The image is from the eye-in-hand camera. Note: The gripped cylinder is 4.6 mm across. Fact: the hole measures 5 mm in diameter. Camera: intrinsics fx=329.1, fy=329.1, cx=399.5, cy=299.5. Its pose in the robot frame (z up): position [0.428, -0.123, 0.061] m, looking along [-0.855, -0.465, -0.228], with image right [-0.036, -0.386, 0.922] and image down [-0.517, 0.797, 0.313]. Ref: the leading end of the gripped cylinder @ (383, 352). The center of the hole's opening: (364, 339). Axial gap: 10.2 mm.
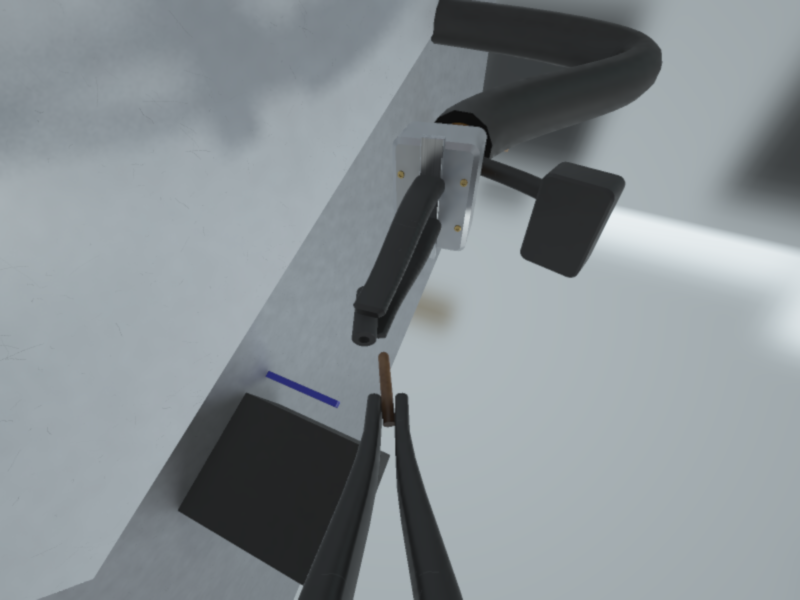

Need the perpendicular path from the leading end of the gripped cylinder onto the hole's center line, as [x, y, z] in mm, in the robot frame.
[-4.7, 4.5, -7.9]
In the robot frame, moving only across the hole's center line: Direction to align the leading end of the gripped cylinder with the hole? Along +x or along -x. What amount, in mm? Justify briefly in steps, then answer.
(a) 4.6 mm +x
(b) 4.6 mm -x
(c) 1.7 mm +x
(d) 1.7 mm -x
Move right ≈ -8.4 mm, along [-0.13, -0.38, 0.92]
Move farther from the camera ≈ 5.9 mm, along [-0.97, 0.23, -0.04]
x: -8.4 × -0.13 + 5.9 × -0.97 = -4.6 mm
Answer: b
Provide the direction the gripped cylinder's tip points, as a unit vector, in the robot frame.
[-0.19, -0.86, -0.48]
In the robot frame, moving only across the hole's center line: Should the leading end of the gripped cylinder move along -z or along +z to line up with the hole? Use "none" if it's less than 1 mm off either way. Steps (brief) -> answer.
Move right ≈ -8.4 mm, along [-0.13, -0.38, 0.92]
Move farther from the camera ≈ 5.9 mm, along [-0.97, 0.23, -0.04]
z: -8.4 × 0.92 + 5.9 × -0.04 = -8.0 mm
Answer: -z
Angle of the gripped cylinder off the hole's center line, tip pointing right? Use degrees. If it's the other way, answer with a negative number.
-5
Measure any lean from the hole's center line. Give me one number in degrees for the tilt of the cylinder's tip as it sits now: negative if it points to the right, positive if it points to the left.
+5°
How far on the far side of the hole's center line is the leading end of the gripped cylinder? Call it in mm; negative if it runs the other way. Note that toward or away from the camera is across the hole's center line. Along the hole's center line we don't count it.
-5.9
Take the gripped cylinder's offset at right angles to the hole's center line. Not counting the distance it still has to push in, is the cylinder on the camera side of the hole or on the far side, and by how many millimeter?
On the camera side, 5.9 mm.
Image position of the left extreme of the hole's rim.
(358, 339)
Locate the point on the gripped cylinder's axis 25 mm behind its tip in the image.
(388, 411)
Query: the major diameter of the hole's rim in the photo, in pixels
11 px
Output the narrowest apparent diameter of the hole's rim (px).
7 px
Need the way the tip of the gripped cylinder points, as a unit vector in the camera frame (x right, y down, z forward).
[-0.10, -0.74, 0.67]
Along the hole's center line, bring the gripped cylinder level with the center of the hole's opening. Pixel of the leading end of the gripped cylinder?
(383, 332)
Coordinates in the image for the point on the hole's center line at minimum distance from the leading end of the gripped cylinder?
(362, 359)
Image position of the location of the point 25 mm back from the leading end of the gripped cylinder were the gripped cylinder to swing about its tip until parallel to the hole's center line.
(381, 412)
